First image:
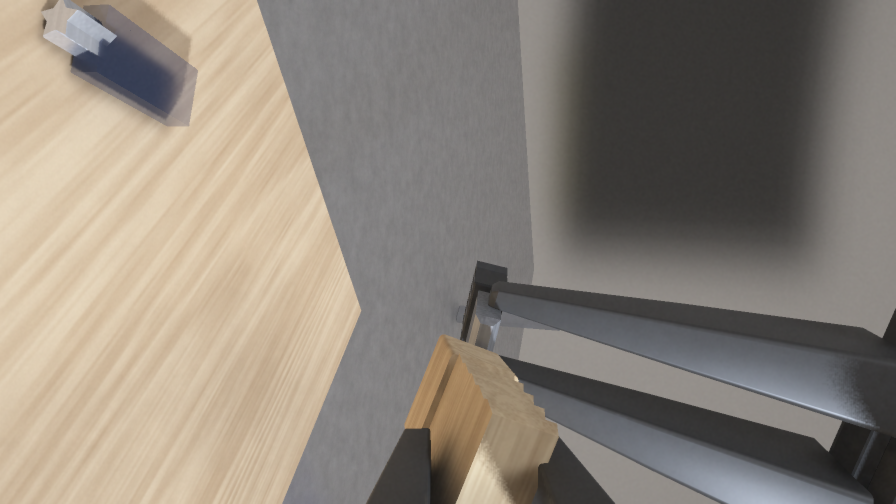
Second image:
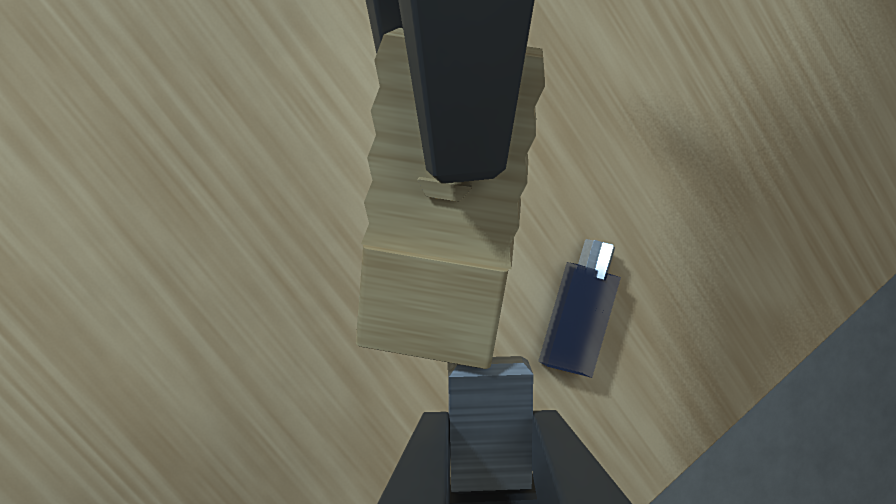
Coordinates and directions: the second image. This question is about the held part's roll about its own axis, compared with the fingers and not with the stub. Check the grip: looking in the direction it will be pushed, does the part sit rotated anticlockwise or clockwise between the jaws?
It sits rotated clockwise between the jaws.
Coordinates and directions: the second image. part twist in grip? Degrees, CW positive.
+23.1°
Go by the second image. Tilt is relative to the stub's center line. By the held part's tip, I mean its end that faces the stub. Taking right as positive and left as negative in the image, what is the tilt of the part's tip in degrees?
-8.3°
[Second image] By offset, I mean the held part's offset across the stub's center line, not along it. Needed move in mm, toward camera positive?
4.3 mm
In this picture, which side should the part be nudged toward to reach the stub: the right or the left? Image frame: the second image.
It should be nudged toward the right.
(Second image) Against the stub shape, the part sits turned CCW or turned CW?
CW
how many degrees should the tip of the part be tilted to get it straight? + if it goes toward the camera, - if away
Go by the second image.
+10.2°
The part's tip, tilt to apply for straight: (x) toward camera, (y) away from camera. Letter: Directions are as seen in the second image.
x
